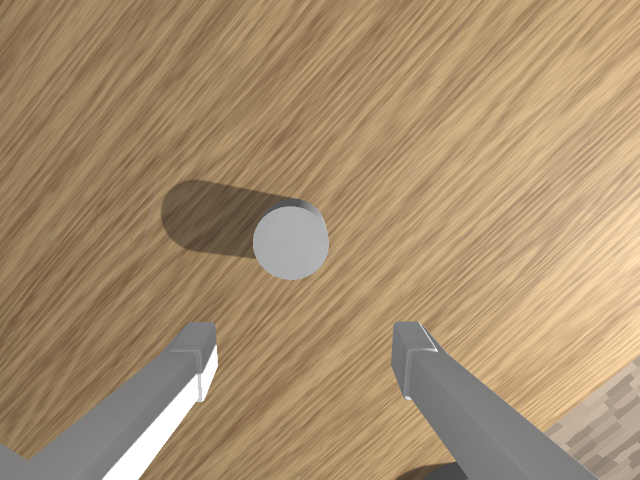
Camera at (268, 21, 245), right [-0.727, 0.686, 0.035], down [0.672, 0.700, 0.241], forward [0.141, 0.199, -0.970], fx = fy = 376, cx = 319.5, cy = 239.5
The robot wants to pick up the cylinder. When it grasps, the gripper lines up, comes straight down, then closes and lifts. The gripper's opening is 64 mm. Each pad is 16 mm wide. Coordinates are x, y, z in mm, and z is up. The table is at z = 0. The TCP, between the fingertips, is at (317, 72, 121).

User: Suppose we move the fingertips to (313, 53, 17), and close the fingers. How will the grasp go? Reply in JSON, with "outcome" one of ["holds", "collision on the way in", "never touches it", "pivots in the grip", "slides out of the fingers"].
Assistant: {"outcome": "holds"}

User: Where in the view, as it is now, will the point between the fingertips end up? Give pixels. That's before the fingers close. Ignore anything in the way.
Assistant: (290, 237)

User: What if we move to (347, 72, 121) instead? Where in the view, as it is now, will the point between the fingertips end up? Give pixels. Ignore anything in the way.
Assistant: (247, 395)

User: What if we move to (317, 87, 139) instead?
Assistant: (337, 402)

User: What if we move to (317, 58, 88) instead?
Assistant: (284, 288)

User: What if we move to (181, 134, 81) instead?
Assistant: (618, 199)
